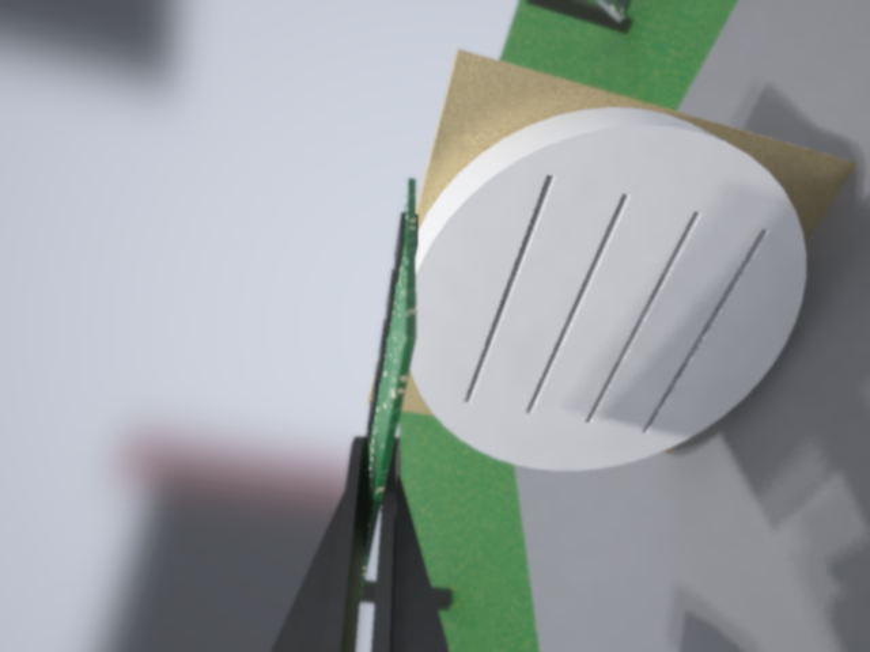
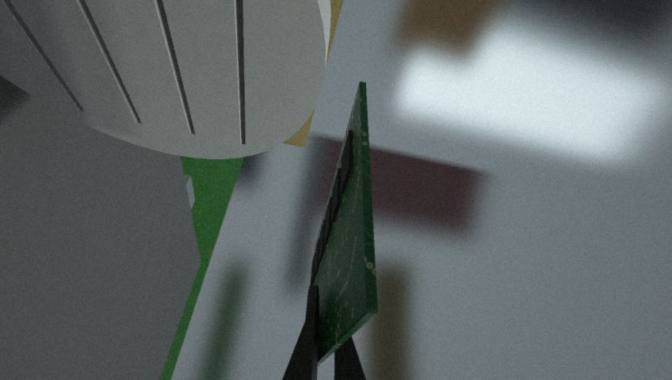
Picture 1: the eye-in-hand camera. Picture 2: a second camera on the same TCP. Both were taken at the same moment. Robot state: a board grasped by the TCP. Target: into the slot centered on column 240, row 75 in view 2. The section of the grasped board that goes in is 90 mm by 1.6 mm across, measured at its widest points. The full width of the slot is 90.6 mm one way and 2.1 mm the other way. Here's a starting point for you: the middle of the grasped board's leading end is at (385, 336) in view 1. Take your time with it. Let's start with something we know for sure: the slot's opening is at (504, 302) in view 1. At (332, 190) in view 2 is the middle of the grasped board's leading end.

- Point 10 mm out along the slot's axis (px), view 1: (508, 317)
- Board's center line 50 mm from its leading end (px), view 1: (375, 501)
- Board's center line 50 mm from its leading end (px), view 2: (324, 343)
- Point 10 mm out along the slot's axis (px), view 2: (234, 92)
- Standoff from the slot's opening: 42.2 mm
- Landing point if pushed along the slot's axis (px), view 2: (339, 108)
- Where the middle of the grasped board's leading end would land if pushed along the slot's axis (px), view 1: (387, 265)
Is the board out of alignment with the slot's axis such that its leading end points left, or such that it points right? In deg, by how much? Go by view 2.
0°
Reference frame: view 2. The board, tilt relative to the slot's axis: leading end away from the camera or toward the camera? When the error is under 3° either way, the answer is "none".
Away
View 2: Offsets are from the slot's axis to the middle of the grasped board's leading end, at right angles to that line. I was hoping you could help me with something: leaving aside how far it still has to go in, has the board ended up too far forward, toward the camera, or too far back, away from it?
back
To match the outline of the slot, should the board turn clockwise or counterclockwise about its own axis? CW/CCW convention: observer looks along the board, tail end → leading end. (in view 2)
Clockwise
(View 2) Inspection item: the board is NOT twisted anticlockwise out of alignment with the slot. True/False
False
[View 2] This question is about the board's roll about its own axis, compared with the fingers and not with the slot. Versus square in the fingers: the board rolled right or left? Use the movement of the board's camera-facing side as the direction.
Right
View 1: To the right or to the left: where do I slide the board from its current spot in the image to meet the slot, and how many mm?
To the right, 36.4 mm
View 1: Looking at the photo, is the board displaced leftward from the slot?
Yes
